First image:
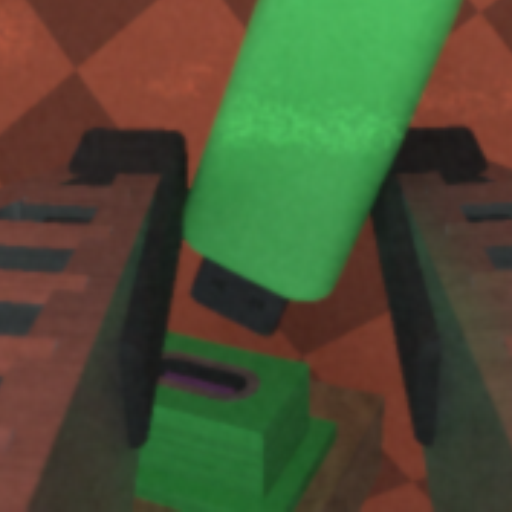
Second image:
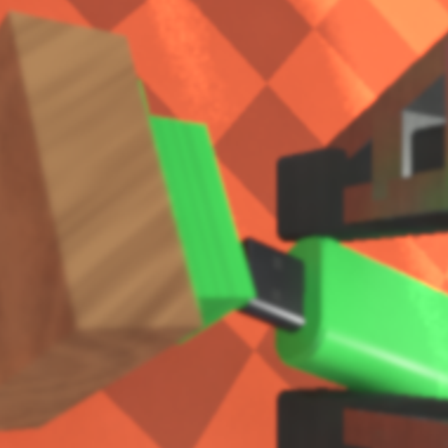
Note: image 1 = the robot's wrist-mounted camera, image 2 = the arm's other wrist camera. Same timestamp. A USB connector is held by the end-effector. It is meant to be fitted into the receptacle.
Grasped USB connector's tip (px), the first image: [231, 313]
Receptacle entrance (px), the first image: [198, 375]
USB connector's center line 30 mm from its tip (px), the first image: [351, 19]
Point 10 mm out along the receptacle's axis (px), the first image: [193, 283]
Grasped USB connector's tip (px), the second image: [241, 272]
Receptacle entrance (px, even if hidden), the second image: [192, 236]
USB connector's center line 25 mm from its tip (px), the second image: [427, 351]
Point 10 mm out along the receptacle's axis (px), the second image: [272, 241]
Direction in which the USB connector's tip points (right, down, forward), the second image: [-0.85, -0.32, -0.41]
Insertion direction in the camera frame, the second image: [-0.82, 0.00, -0.57]
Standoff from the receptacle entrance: 6.5 mm
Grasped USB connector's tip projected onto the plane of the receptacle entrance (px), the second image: [187, 270]
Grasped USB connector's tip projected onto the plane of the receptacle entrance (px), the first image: [233, 372]
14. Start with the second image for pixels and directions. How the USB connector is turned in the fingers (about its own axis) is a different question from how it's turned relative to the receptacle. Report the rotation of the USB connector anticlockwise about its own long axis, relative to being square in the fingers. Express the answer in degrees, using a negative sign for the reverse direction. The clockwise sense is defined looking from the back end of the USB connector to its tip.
-22
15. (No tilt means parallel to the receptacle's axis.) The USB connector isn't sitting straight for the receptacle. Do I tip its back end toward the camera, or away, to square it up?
Away
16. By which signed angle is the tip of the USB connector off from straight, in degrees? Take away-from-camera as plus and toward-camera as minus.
+10°
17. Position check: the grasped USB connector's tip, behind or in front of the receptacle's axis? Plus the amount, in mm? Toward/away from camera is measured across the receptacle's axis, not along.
Behind, 0.4 mm
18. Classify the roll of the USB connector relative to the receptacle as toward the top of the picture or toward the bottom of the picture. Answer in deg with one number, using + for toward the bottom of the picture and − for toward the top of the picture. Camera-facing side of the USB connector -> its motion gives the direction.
+2
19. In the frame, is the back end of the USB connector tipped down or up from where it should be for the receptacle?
down
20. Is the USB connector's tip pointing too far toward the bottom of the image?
No
